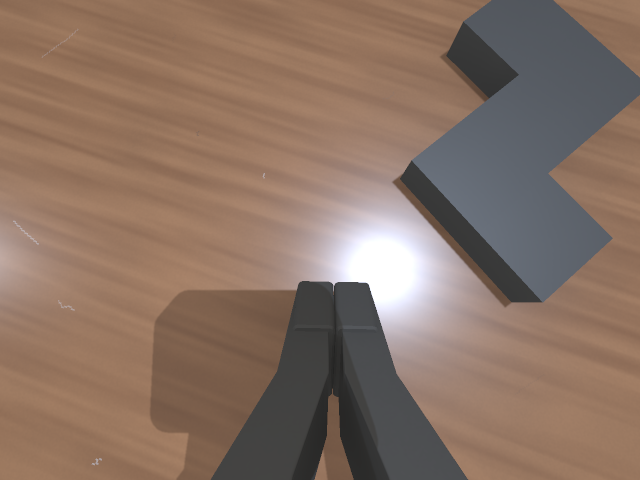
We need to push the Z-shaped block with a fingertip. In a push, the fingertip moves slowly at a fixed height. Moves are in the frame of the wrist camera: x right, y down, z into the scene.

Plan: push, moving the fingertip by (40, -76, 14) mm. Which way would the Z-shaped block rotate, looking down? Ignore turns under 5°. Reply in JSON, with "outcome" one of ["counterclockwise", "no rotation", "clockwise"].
{"outcome": "clockwise"}
